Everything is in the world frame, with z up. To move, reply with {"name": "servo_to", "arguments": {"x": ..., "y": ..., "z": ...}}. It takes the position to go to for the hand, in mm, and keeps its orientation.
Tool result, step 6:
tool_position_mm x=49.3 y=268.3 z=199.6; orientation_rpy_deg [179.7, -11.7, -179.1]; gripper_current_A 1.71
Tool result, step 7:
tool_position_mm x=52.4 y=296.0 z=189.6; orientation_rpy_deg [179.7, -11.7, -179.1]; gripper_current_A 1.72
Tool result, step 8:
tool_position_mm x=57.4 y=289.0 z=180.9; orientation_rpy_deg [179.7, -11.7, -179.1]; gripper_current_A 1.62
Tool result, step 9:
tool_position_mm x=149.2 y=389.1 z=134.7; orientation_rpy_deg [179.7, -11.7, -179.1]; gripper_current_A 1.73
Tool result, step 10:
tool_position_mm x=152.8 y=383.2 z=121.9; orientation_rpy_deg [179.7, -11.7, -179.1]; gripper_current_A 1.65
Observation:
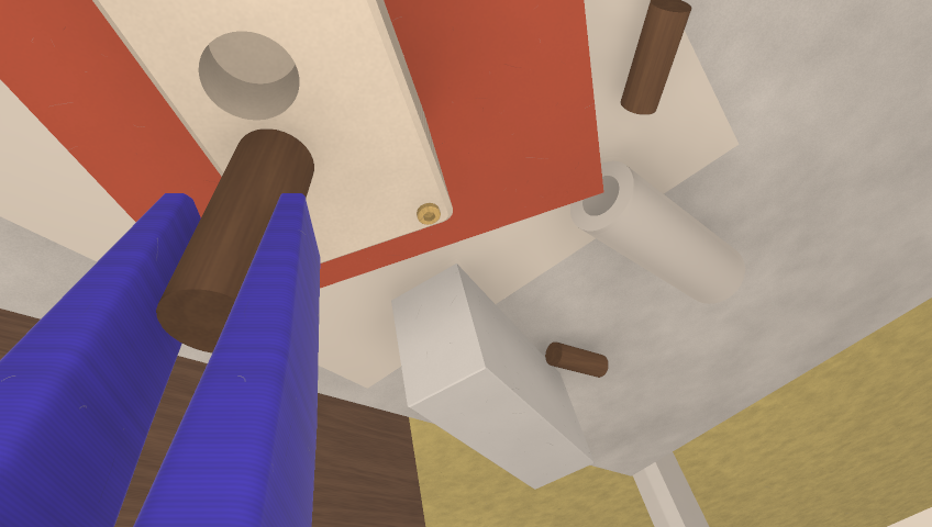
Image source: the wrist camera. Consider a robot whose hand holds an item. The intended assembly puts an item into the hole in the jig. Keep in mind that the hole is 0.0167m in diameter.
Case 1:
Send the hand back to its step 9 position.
{"name": "servo_to", "arguments": {"x": 149.2, "y": 389.1, "z": 134.7}}
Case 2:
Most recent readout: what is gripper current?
1.65 A
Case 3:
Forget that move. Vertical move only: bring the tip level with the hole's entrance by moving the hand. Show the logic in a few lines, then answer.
Now at x=152.8 y=383.2 z=121.9
Move by x=0.0 y=0.0 z=-1.7
x: 152.8 + 0.0 = 152.8
y: 383.2 + 0.0 = 383.2
z: 121.9 - 1.7 = 120.2
=> {"name": "servo_to", "arguments": {"x": 152.8, "y": 383.2, "z": 120.2}}
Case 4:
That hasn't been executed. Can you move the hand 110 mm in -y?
{"name": "servo_to", "arguments": {"x": 152.8, "y": 273.2, "z": 121.9}}
